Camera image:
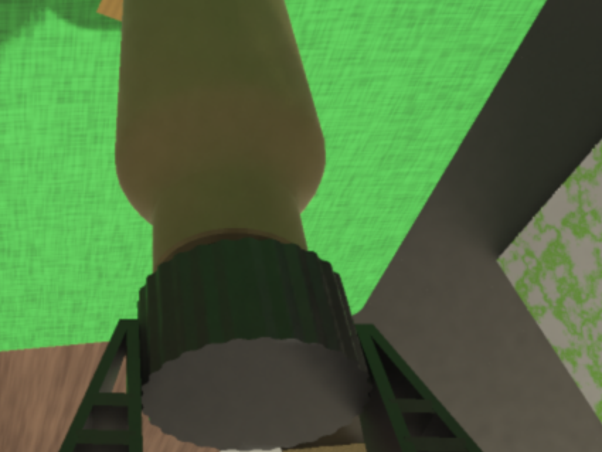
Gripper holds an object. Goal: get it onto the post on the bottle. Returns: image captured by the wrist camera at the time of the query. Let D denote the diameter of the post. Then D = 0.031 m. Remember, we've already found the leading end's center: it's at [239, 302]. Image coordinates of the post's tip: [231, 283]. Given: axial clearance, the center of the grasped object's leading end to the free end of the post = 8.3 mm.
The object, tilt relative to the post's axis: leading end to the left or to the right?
Left
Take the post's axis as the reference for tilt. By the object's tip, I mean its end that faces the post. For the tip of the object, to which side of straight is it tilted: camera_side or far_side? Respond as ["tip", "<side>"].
["tip", "camera_side"]
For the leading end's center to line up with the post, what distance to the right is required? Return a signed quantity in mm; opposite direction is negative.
-0.9
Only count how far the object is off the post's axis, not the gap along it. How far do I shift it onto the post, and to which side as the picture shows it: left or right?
0.9 mm to the left
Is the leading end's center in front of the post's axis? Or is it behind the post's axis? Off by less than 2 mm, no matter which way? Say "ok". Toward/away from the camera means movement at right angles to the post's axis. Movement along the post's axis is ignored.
In front
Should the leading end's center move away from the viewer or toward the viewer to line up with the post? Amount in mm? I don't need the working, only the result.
5.6 mm away
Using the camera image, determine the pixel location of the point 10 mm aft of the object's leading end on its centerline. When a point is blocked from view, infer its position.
[246, 354]
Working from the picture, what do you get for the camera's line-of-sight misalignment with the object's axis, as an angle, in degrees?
56.9
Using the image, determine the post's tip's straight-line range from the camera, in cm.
14.7 cm
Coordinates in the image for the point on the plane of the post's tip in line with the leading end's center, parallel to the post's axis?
[234, 264]
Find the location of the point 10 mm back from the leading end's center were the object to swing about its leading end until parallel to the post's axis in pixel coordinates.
[245, 353]
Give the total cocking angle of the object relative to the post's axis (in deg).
2.5
